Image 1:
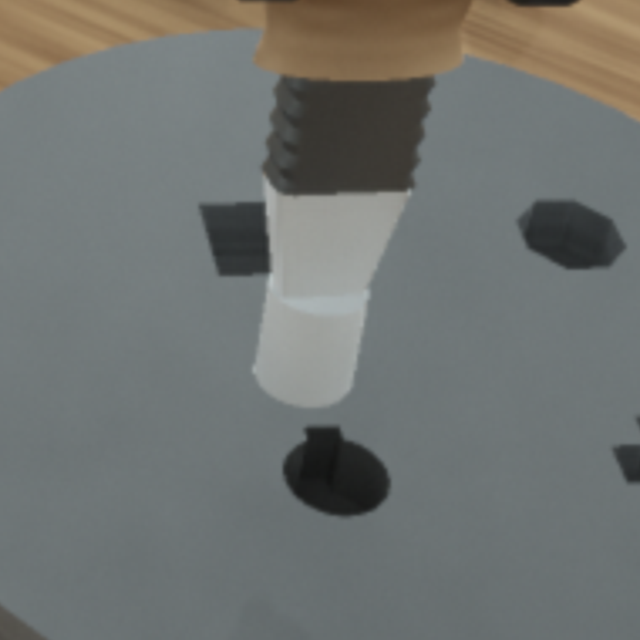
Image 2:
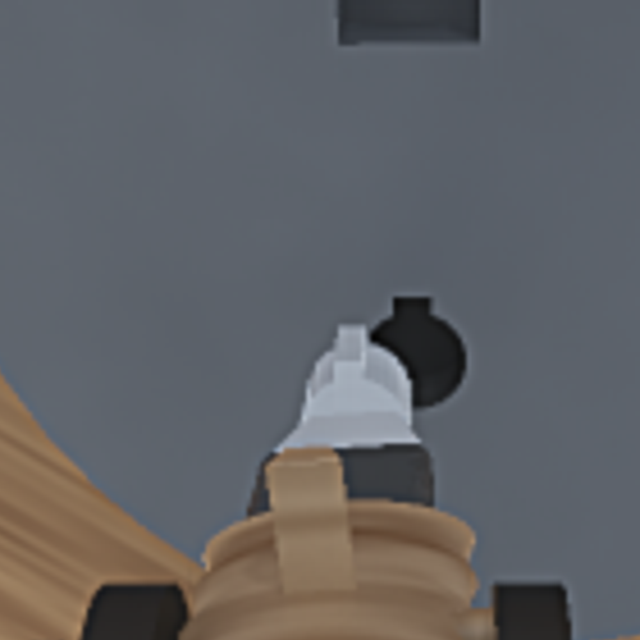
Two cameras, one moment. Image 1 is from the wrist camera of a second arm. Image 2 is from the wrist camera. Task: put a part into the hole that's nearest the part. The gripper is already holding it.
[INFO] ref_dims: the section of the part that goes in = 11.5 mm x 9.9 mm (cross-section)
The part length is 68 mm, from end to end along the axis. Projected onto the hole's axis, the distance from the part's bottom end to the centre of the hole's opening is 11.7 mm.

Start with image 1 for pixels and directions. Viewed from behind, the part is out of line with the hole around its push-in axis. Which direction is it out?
Counterclockwise
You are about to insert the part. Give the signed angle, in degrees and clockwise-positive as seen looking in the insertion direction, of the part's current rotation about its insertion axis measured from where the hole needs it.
-4.0°
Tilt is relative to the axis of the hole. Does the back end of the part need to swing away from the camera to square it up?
No
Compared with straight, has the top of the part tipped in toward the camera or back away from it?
It has tipped 7.2 degrees back away from the camera.
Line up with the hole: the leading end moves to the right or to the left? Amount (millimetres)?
right, 6 mm
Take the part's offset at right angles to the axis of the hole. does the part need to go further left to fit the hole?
no
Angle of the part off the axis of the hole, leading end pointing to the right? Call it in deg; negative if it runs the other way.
2.6
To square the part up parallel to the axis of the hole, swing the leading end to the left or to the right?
left
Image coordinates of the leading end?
[302, 379]
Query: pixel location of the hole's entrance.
[336, 476]
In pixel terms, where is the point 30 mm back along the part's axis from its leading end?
[348, 120]
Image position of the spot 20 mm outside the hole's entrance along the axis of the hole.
[372, 334]
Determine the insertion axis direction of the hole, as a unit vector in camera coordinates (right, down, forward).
[-0.15, 0.77, 0.62]
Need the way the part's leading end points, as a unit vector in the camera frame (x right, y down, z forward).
[-0.13, 0.85, 0.51]
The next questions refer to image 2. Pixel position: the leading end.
[359, 390]
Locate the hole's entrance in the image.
[413, 361]
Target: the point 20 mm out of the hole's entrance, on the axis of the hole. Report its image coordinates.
[411, 453]
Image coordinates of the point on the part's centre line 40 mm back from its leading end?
[336, 570]
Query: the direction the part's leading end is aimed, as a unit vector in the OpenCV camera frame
[0.00, -0.50, 0.87]
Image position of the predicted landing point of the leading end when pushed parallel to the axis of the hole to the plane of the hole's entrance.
[364, 340]
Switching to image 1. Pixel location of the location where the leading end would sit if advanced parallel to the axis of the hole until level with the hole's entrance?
[283, 460]
